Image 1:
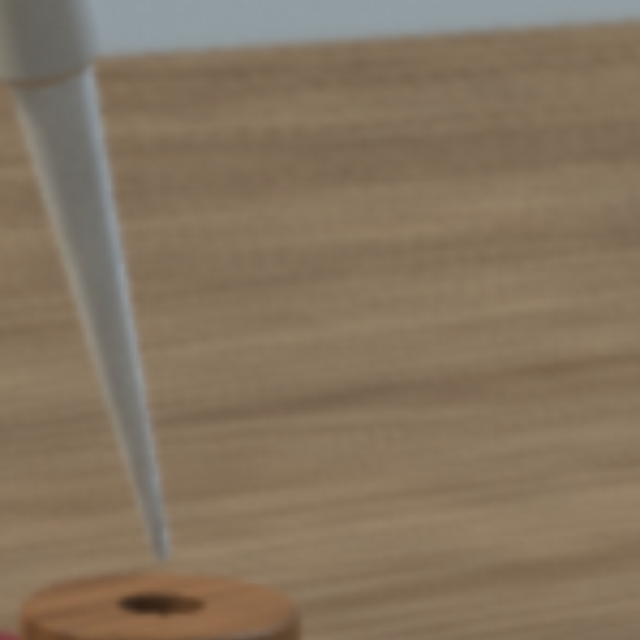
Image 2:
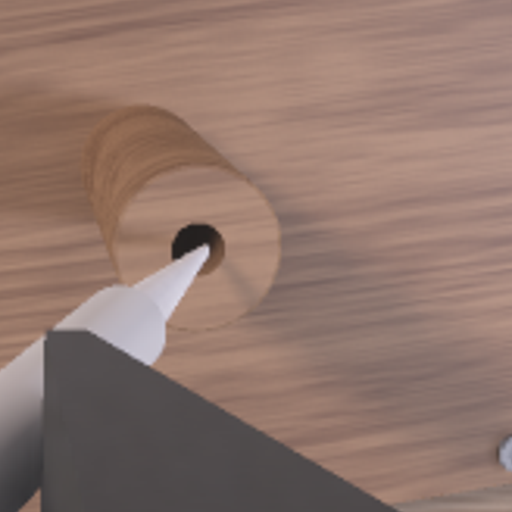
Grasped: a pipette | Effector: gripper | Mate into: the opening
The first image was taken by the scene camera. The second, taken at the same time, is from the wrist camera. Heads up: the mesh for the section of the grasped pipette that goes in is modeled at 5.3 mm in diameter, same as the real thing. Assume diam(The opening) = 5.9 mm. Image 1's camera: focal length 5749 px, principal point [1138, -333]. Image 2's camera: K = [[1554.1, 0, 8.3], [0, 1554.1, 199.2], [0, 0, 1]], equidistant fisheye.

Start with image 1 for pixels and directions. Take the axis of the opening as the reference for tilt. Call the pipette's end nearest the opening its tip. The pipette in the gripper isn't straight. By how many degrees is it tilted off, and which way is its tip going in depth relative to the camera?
12°, tip away from the camera

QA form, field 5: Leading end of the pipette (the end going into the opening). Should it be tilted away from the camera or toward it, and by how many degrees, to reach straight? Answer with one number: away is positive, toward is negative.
-12°

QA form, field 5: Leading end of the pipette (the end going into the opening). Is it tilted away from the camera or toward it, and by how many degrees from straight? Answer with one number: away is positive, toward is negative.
12°

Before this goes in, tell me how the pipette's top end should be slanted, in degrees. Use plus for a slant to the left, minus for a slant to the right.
-14°

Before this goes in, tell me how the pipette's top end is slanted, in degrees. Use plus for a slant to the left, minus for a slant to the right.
+14°
